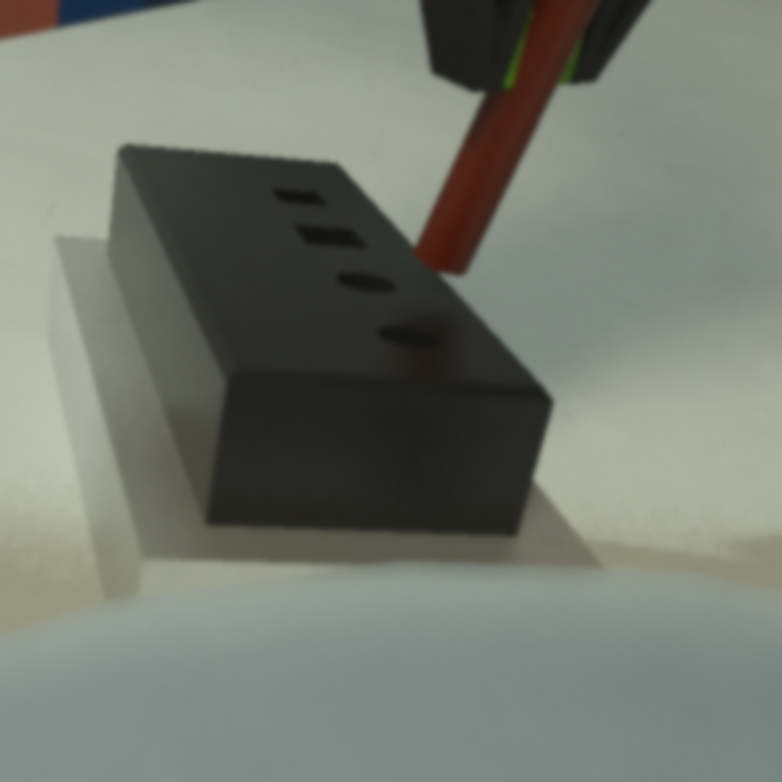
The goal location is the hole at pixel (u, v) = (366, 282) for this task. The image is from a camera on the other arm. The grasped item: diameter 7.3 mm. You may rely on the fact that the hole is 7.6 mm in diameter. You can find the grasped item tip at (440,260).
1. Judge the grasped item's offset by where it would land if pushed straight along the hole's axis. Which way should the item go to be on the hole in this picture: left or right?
left
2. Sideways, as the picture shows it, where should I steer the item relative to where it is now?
Further left
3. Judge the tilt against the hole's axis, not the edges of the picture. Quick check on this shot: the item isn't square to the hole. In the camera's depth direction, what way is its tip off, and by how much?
Away from the camera, 6°
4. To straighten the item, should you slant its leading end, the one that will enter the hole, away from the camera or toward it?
toward
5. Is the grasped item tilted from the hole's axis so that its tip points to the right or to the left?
left
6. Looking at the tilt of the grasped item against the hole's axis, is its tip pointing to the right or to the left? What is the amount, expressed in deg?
12° left
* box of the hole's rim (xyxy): [336, 272, 395, 293]
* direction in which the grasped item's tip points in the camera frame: [-0.30, 0.71, 0.63]
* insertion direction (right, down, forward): [-0.12, 0.84, 0.54]
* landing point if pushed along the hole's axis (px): (434,289)
